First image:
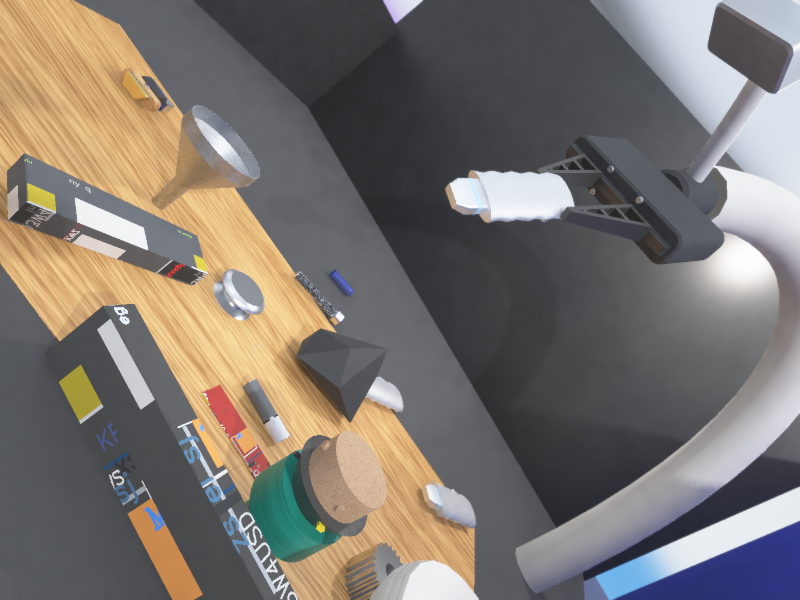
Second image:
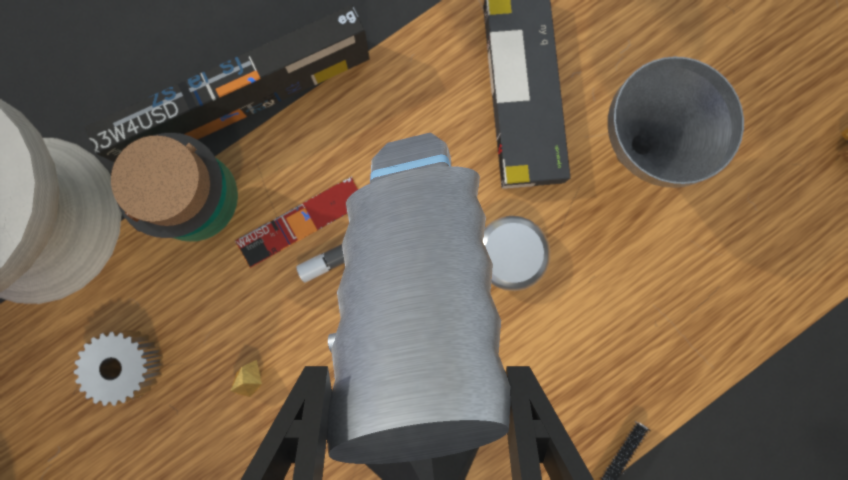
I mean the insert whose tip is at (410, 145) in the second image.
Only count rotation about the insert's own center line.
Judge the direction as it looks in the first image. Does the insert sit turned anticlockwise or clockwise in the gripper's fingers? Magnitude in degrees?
16° clockwise
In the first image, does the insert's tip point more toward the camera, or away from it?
toward
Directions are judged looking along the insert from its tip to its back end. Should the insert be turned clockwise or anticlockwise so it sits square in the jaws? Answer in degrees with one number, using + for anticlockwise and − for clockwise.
16
